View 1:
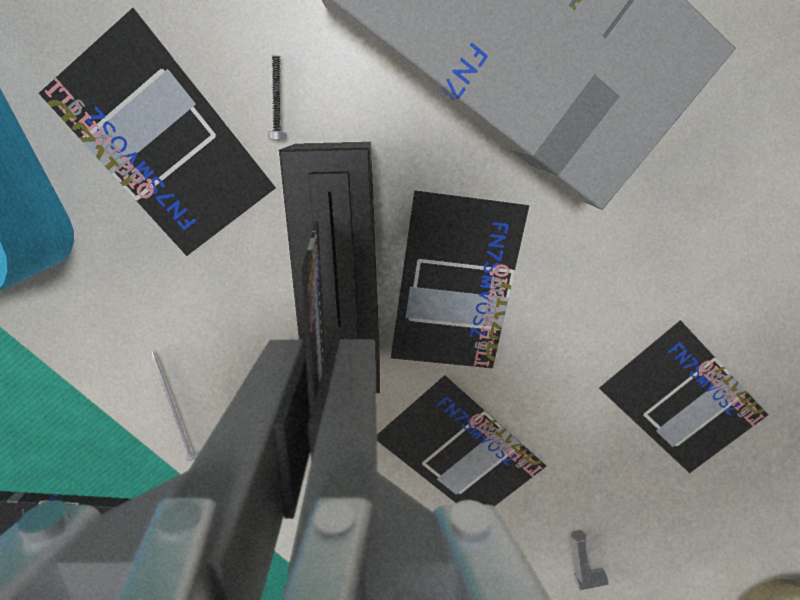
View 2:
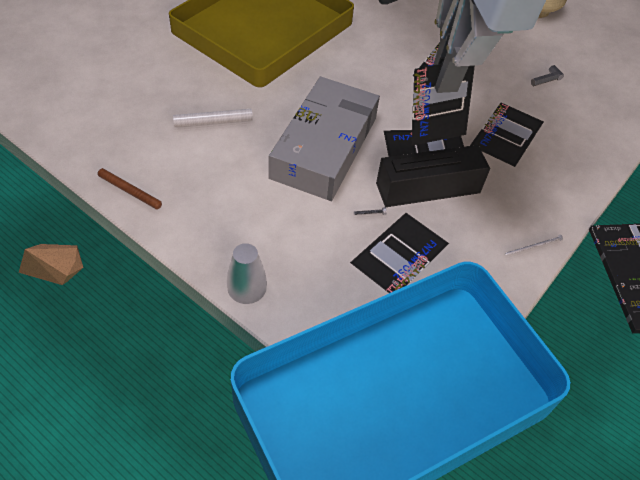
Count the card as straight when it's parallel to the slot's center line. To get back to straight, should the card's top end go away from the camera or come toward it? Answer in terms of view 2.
Toward
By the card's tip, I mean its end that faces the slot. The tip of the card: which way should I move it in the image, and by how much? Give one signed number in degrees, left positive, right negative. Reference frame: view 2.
9°
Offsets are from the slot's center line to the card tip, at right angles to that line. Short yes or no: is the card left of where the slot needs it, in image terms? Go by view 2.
No
